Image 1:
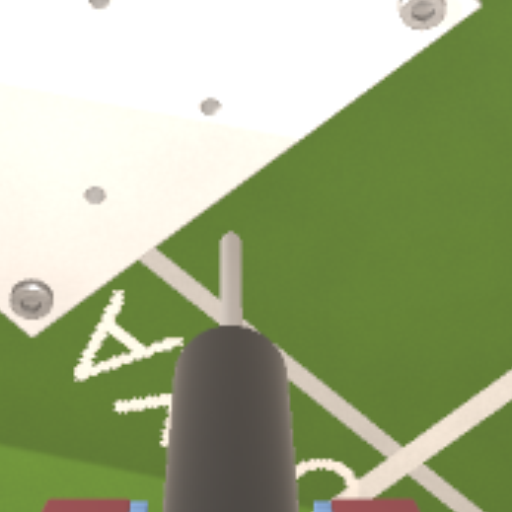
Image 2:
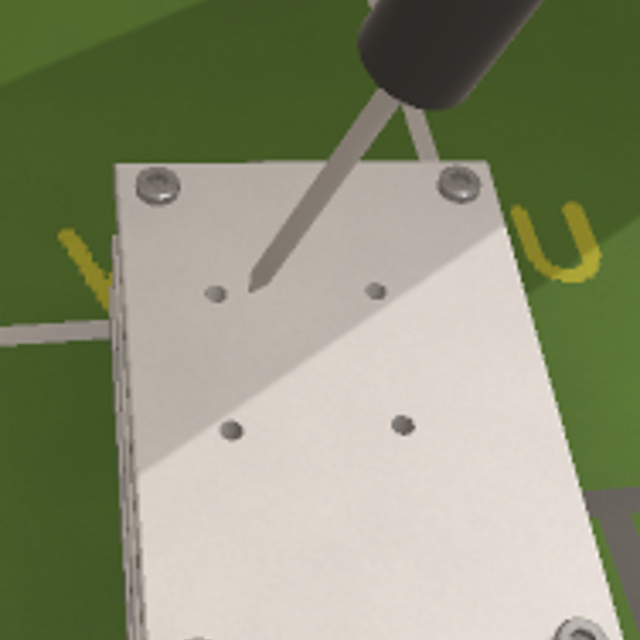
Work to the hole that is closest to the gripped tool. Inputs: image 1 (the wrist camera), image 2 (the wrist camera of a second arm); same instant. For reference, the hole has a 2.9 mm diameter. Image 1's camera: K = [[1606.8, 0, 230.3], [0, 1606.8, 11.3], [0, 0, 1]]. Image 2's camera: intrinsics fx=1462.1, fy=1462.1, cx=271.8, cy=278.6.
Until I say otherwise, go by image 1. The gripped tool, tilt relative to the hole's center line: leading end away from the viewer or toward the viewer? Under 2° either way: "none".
Away
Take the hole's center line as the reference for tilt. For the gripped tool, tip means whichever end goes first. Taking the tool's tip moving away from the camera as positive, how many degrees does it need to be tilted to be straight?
-17°
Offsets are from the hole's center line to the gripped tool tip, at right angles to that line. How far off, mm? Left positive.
-2.6 mm
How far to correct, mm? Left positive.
2.6 mm
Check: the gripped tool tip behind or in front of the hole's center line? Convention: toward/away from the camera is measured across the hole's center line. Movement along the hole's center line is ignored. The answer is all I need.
In front
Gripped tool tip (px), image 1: (230, 232)
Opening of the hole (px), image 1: (210, 107)
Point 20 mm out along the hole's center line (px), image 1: (209, 193)
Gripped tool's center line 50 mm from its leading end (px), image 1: (230, 425)
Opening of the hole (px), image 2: (231, 430)
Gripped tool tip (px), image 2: (250, 291)
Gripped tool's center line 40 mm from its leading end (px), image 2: (413, 62)
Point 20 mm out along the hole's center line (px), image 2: (247, 328)
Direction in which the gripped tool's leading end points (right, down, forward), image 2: [-0.34, 0.47, 0.82]
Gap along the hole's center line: 2.95 cm
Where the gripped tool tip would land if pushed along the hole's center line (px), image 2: (225, 449)
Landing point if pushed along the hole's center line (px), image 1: (230, 100)
